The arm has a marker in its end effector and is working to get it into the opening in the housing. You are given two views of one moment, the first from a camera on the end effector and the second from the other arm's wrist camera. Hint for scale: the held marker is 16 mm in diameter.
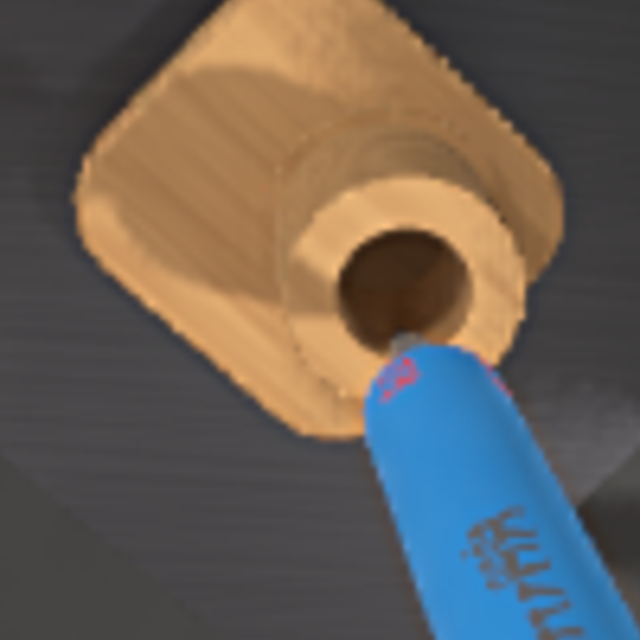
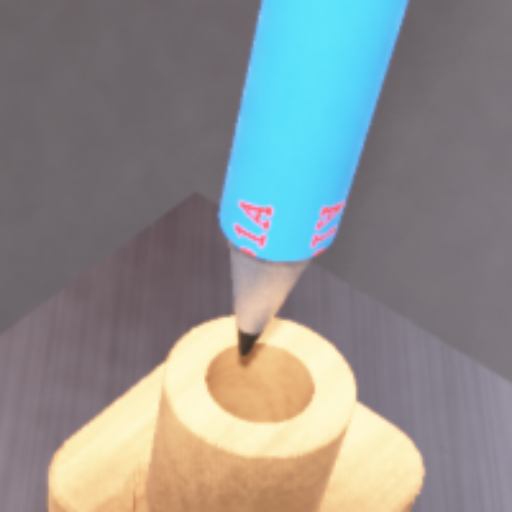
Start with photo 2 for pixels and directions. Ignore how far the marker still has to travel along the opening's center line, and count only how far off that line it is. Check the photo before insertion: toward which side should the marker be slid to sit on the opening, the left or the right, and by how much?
The right, 4 mm

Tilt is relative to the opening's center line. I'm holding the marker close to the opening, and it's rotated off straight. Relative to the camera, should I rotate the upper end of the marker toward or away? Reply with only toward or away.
away

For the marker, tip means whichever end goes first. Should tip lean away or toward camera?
toward

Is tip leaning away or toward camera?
away
